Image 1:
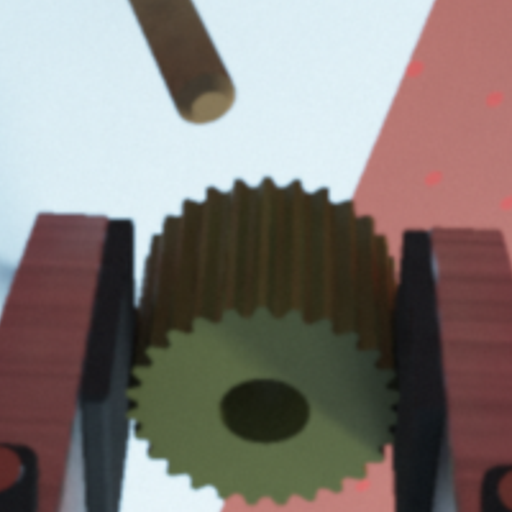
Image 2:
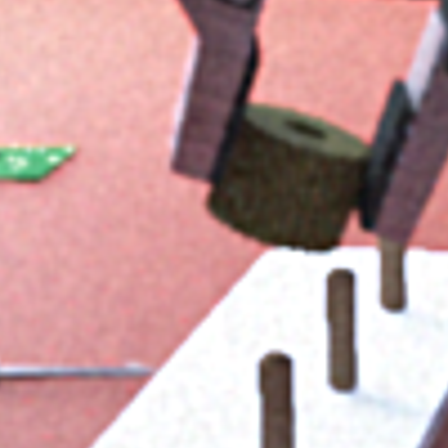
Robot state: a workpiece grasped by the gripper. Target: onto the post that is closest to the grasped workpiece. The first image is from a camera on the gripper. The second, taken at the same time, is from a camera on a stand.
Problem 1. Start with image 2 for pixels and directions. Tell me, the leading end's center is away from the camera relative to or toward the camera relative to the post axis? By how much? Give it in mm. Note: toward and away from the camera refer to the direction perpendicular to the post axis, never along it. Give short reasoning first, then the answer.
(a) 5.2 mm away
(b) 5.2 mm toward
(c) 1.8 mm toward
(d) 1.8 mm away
Image 2: leading end at (271, 226), post at (275, 351)
Image 1: leading end at (269, 274), post at (210, 107)
Let g be the gap along the axis, d the offset away from image 2's camera, and s the offset to the right in image 2
s ≈ -0.1 mm
In image 2 it looks 21.9 mm out along the axis: 0.95 g + 0.31 d = 21.9
In image 1 it looks 17.7 mm out along the axis: 0.66 g + 0.69 d - 0.28 s = 17.7
Solving: g = 21.4 mm, d = 5.2 mm
Final answer: a

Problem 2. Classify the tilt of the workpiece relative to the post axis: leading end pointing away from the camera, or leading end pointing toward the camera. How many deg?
Away, 3 degrees

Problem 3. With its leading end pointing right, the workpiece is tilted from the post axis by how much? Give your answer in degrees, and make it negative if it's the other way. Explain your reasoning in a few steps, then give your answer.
Leading end at (271, 226)
10 mm back along its center line: (289, 174)
If it were straight, that would be at (270, 171)
The difference has a component of 19.2 px right
At about 5.74 px/mm, that's 19.2 / 5.74 = 3.3 mm
Its back end leans asin(3.3 / 10) = 19° that way, so its leading end points left
Final answer: -19
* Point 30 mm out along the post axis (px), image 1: (299, 298)
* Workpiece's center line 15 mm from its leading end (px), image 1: (265, 382)
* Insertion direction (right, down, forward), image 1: [-0.29, -0.58, 0.76]
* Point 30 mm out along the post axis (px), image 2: (271, 185)
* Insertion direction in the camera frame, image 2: [0.01, 0.96, 0.30]
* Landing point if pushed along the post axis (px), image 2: (274, 342)
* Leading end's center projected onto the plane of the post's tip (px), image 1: (209, 142)
